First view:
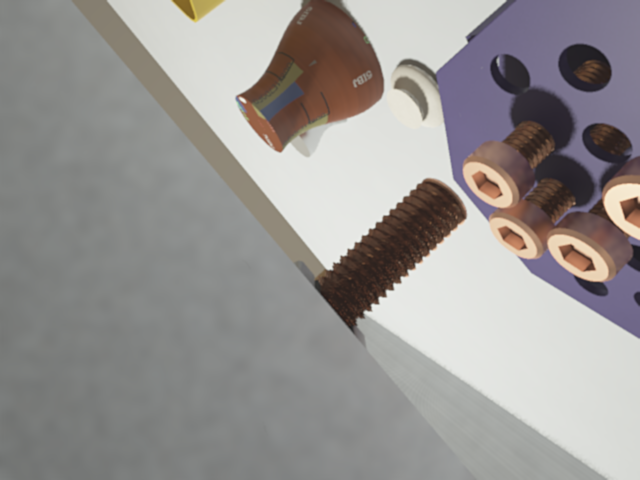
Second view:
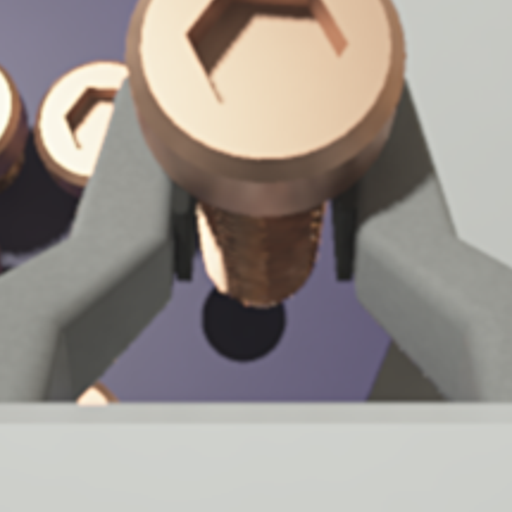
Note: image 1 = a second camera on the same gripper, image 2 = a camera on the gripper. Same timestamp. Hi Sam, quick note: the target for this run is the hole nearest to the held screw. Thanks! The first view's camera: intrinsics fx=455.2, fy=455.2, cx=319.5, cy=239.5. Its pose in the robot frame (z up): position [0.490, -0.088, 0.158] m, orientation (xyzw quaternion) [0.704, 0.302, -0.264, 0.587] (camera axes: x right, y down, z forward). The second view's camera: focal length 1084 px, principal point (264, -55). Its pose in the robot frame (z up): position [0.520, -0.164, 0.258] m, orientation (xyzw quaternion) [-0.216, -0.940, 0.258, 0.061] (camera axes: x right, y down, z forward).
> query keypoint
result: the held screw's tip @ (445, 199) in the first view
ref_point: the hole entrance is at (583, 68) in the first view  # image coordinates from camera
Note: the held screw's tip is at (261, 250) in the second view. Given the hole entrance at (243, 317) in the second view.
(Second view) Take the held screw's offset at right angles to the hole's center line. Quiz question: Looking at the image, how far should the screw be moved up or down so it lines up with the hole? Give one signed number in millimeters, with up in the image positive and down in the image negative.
+4 mm
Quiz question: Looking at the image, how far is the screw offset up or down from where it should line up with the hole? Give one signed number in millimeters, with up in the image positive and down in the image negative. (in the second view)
-4 mm
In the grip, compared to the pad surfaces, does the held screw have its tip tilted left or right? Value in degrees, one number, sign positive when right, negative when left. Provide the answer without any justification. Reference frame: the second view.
0
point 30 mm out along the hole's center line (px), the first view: (518, 131)
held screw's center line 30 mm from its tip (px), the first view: (363, 275)
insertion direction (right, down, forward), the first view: [0.73, -0.67, 0.17]
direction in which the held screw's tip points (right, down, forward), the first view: [0.73, -0.66, 0.17]
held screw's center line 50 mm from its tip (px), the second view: (264, 112)
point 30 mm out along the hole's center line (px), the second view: (241, 278)
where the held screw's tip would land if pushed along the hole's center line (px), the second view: (261, 339)
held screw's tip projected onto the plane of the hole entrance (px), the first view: (593, 56)
